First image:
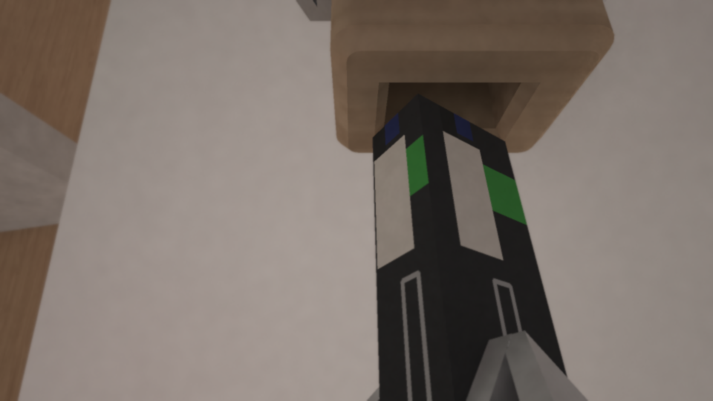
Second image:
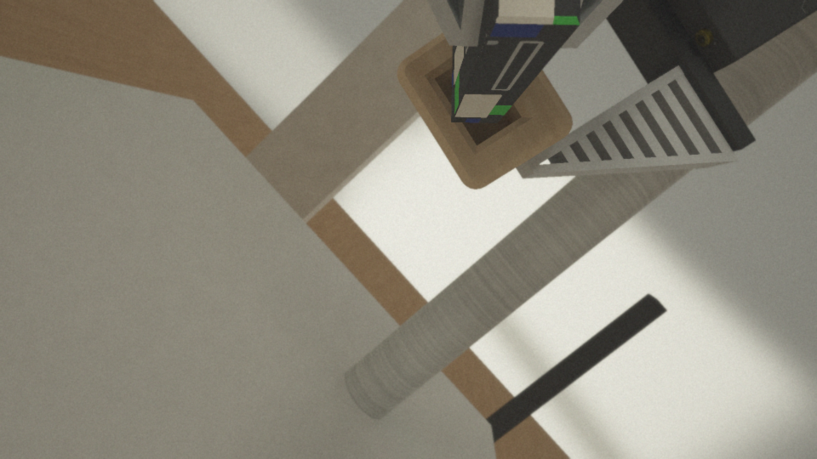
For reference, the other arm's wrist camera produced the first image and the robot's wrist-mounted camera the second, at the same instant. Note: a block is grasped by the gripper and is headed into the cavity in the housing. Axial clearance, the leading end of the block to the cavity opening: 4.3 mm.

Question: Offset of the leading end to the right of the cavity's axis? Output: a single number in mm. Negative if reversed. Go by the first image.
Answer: -1.9
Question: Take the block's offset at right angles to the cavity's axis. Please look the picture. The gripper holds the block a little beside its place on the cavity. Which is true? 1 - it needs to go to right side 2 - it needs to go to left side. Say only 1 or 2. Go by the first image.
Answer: 1
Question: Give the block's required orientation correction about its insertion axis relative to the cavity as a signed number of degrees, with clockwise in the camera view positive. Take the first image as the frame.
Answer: -33.2°
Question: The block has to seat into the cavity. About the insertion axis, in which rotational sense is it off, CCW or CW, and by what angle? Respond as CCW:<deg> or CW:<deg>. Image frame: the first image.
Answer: CW:33.2
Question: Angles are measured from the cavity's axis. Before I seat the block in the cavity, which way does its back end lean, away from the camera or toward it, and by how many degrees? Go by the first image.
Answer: Toward the camera, by 9.5 degrees.
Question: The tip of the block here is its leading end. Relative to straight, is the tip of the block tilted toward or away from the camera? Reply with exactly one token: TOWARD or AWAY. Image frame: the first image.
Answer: AWAY
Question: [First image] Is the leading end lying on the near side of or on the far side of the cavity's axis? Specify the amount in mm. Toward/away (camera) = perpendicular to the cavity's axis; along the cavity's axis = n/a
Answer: 0.7 mm to the near side
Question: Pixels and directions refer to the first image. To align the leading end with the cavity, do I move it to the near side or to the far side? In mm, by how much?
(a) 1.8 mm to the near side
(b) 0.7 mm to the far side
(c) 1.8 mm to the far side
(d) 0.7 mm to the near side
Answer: b
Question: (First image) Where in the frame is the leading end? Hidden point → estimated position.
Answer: (438, 136)
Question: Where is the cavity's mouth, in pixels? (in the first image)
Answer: (448, 115)
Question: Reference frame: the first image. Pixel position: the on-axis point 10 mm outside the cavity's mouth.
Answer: (453, 167)
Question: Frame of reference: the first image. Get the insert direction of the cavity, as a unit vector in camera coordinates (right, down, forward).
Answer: [0.00, -0.91, 0.41]
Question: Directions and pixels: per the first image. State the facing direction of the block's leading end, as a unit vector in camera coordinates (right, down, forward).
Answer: [0.01, -0.83, 0.56]
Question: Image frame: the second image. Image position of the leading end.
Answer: (474, 85)
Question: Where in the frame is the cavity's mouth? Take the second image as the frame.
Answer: (477, 96)
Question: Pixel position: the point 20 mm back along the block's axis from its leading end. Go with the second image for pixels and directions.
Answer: (489, 54)
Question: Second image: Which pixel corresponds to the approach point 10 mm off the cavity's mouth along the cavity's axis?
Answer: (478, 88)
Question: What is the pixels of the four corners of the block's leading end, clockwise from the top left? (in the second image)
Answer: (454, 50), (495, 51), (494, 121), (453, 120)
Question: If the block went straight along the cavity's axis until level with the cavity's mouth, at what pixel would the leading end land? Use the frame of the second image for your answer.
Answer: (474, 89)
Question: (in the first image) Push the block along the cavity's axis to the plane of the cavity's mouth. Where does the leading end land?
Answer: (436, 114)
